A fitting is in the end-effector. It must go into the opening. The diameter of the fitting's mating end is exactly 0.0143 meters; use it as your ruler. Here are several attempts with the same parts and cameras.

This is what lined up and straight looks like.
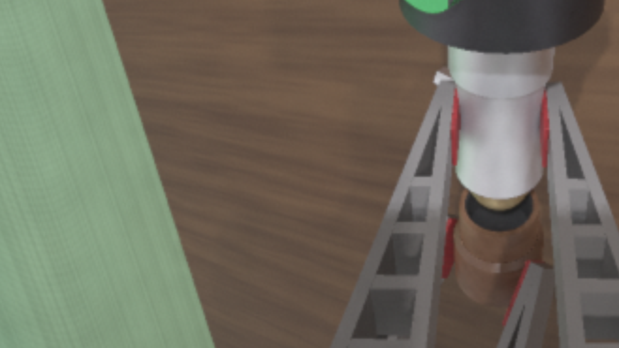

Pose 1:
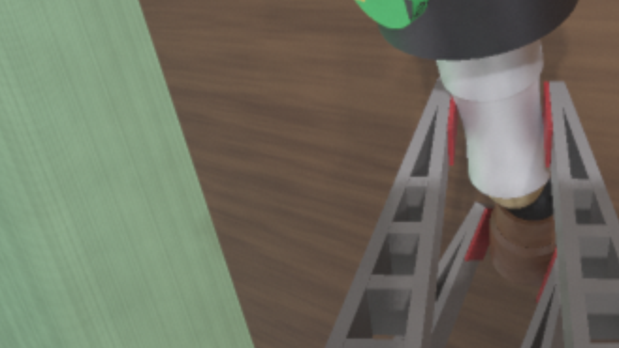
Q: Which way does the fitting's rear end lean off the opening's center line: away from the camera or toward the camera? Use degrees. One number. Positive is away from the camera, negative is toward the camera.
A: 0
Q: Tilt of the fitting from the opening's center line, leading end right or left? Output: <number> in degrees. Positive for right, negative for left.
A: 9
